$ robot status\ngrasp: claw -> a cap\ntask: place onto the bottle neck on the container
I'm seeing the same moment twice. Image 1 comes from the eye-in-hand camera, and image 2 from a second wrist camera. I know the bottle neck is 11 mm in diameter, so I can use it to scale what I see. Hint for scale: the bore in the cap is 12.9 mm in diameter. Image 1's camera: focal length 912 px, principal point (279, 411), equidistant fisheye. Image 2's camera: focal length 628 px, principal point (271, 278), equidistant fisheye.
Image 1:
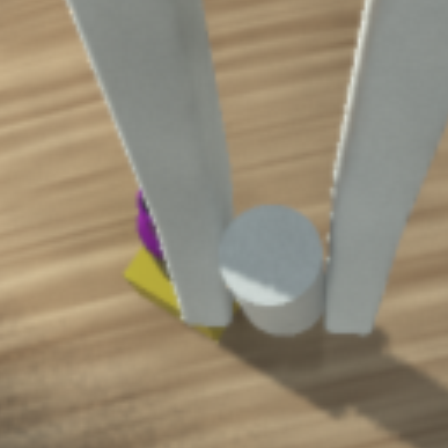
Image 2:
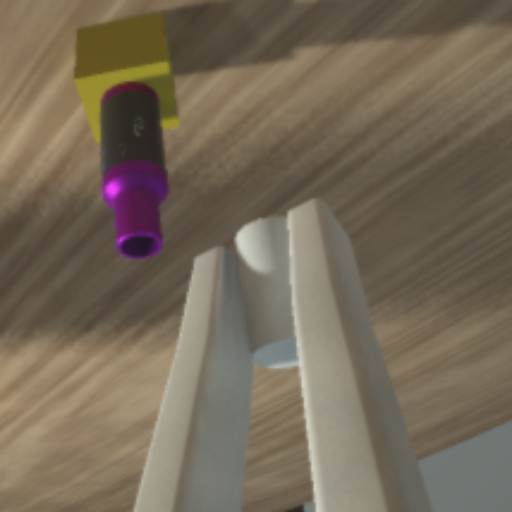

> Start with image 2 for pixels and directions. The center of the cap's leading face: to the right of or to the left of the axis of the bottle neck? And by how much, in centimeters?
3.1 cm right
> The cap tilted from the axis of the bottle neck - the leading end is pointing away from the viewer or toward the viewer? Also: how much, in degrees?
1.7 degrees toward
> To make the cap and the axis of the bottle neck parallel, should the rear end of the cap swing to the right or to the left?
right
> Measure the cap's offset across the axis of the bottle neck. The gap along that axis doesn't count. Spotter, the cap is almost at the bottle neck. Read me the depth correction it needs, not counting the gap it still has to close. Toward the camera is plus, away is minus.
+3 mm
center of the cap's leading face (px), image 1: (284, 293)
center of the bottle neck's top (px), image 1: (163, 198)
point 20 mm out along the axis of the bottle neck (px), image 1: (147, 164)
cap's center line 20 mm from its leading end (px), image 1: (275, 269)
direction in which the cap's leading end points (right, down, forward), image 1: [0.08, 0.08, 0.99]
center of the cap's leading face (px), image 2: (269, 235)
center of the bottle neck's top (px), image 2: (140, 246)
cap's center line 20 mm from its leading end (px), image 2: (282, 310)
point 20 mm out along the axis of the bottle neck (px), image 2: (147, 322)
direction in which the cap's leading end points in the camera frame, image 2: [-0.14, -0.87, 0.48]
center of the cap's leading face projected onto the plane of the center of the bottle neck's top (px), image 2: (269, 233)
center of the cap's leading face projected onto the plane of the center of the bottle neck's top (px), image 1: (284, 294)
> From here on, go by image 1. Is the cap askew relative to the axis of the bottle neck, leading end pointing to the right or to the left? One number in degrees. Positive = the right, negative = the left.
3.0
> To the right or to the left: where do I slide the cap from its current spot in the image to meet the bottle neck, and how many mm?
To the left, 16 mm
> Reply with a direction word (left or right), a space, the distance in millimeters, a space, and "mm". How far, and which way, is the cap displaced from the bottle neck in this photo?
right 16 mm
